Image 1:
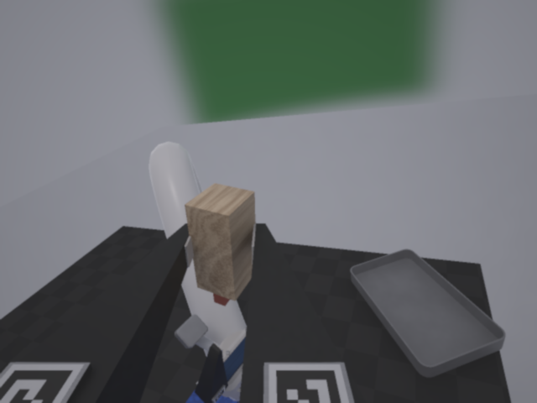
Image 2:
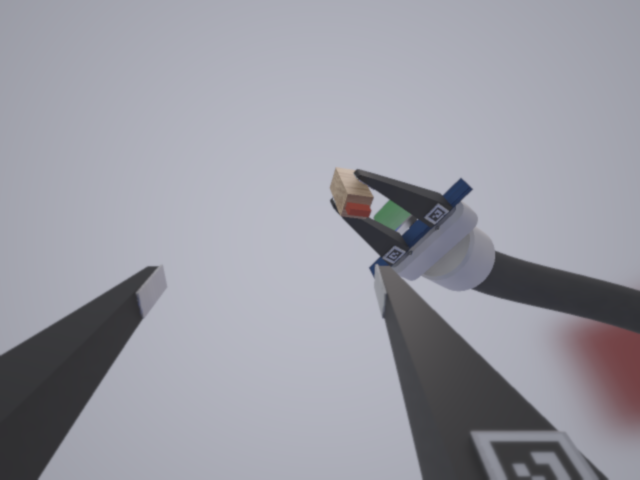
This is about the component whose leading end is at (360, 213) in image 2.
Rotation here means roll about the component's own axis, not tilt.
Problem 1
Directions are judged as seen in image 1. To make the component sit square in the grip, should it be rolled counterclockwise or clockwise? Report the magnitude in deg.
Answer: Counterclockwise, 24°
